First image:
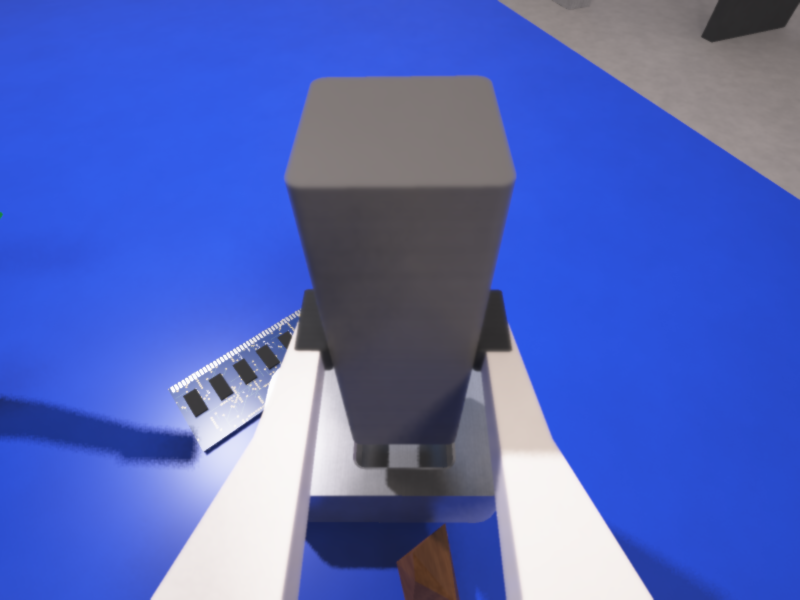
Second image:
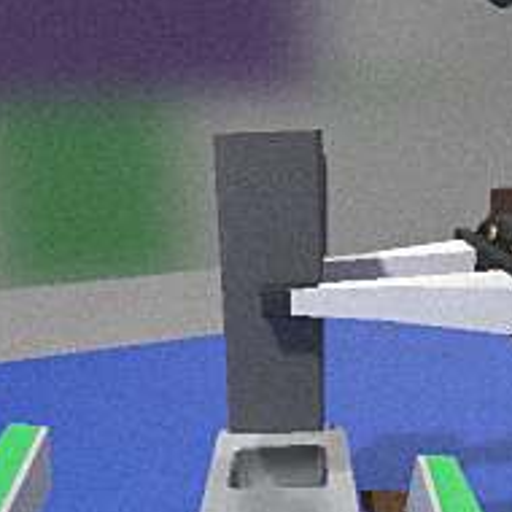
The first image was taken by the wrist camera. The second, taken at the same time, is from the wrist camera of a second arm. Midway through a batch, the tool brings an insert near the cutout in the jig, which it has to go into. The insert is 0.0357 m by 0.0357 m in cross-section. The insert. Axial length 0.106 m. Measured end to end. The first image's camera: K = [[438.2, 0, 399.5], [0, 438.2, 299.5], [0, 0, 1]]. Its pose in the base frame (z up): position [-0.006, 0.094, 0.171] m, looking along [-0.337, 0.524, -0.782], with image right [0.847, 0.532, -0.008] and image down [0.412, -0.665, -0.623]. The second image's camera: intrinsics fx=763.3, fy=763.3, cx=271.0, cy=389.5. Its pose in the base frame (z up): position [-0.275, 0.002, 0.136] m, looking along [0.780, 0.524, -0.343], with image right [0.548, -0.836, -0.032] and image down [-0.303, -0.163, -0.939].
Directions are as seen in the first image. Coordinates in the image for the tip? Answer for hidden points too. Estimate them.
(404, 396)

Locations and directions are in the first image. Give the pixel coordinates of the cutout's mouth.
(404, 419)

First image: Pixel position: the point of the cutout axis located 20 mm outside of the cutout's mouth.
(404, 397)

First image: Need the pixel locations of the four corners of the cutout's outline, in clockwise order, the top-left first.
(361, 378), (447, 378), (453, 466), (354, 466)

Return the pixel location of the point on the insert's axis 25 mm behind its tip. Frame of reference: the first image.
(403, 360)

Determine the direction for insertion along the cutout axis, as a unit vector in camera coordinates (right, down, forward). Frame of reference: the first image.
[0.01, 0.62, 0.78]

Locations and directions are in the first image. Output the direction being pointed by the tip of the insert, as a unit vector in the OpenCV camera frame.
[0.01, 0.62, 0.78]

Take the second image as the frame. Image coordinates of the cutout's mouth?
(278, 465)

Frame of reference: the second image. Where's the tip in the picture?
(277, 415)

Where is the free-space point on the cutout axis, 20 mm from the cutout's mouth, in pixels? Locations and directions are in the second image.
(277, 419)

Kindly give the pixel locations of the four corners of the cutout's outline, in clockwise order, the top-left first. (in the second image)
(235, 447), (323, 445), (327, 486), (228, 487)

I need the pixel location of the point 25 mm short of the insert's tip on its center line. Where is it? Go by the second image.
(276, 354)

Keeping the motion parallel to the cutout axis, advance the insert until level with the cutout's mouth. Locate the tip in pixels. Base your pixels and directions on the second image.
(279, 465)

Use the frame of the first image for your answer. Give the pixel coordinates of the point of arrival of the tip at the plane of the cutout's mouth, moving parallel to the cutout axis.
(404, 420)

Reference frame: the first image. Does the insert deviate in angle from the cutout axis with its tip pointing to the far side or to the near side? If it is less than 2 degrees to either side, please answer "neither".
neither

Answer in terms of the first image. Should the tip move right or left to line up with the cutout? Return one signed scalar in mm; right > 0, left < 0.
0.0

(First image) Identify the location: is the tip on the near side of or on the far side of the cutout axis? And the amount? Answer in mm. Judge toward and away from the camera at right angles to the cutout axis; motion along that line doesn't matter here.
0.4 mm to the near side

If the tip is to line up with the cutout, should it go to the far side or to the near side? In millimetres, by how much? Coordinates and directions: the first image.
0.4 mm to the far side
